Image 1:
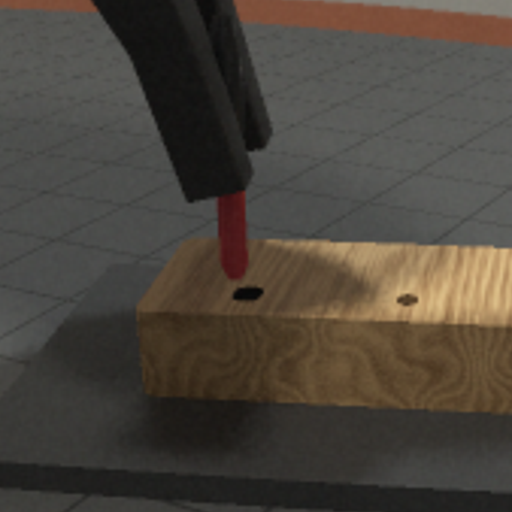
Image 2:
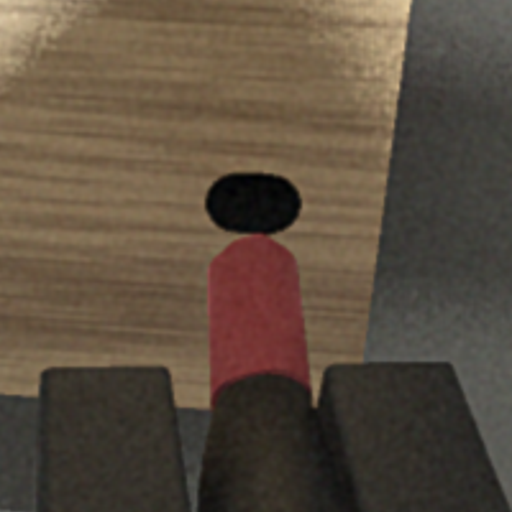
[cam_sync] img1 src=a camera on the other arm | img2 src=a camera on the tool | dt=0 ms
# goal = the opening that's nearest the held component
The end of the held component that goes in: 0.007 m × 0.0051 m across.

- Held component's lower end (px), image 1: (235, 276)
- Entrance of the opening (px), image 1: (248, 293)
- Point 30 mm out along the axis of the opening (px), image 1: (240, 144)
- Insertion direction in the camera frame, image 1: [0.01, 0.89, 0.46]
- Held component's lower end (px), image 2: (251, 251)
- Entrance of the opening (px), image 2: (253, 203)
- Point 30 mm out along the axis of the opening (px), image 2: (270, 438)
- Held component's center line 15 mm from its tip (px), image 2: (258, 363)
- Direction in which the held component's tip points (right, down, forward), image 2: [0.12, -0.44, 0.89]
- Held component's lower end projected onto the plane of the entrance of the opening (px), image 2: (249, 229)
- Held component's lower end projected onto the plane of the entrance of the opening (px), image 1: (236, 293)
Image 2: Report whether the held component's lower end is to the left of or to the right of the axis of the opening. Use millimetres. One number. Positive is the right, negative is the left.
-0.4
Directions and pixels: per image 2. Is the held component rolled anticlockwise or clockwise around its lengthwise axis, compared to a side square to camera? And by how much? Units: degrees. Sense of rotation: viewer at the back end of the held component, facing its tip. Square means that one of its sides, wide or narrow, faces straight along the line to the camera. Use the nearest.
13.7° anticlockwise
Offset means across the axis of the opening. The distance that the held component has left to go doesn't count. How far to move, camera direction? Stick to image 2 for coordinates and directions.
2.4 mm toward the camera.
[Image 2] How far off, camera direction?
2.4 mm too far from the camera.
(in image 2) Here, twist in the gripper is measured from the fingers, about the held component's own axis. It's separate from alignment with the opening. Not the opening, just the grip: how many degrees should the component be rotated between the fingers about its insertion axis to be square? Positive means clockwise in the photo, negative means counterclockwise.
21.2°
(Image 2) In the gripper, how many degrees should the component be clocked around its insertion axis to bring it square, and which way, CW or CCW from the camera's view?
21.2° CW
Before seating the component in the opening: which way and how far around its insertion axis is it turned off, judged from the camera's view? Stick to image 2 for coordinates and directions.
counterclockwise 21.6°
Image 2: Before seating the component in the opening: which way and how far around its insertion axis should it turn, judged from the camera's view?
clockwise 21.6°
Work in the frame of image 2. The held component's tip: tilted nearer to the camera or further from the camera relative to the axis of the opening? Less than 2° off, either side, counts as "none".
none
